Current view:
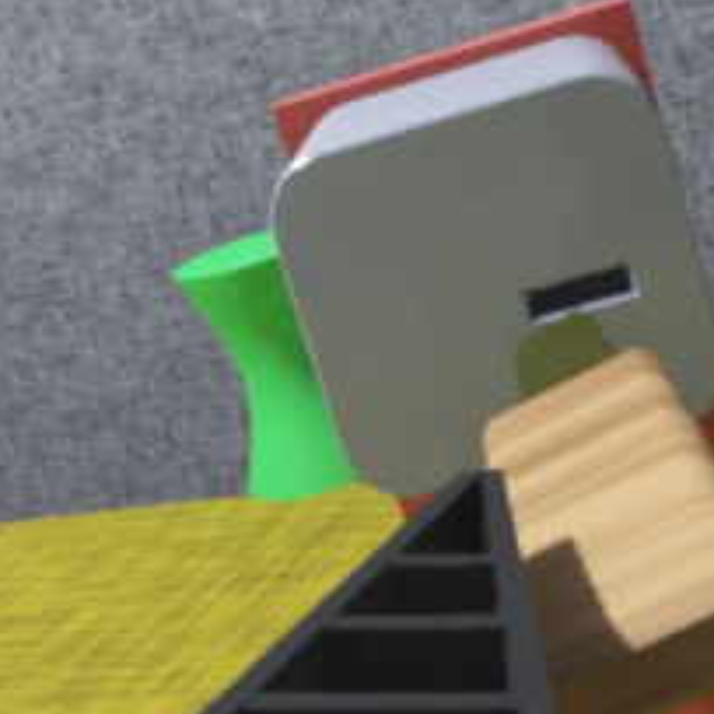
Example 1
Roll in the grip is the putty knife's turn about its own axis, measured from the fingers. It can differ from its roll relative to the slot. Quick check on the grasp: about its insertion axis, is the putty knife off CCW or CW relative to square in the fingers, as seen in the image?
CCW
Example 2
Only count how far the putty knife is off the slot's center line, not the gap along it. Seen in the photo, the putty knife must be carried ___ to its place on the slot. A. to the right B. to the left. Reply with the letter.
A
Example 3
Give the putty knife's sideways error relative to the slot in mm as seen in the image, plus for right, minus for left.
-4.7 mm
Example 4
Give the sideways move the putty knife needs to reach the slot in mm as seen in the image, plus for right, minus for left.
+4.7 mm
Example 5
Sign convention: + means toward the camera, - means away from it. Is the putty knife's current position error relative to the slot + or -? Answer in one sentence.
The error is -.
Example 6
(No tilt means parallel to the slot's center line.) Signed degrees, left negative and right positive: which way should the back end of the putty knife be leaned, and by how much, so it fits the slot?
-2.7°
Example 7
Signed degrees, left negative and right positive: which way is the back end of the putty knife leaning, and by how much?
+2.7°
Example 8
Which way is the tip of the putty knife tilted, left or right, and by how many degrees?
Left, 2.7 degrees
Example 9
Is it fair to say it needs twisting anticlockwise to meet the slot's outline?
No
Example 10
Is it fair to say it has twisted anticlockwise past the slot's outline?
Yes
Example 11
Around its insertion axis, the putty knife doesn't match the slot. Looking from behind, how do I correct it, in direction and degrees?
Clockwise by 11.5°
